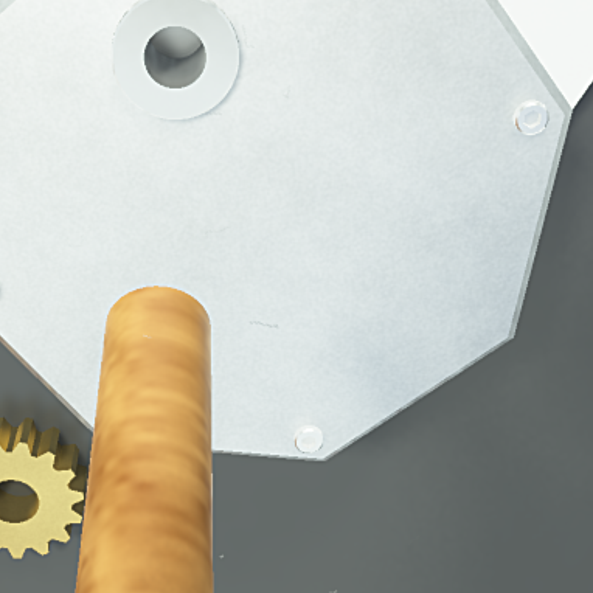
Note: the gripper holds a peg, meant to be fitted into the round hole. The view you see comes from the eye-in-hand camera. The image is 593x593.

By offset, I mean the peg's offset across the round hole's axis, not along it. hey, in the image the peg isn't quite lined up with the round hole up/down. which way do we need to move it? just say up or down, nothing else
up

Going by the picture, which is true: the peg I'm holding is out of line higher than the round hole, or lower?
lower

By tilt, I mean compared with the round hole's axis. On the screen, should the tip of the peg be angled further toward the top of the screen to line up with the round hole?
No

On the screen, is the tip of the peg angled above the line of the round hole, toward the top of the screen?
Yes
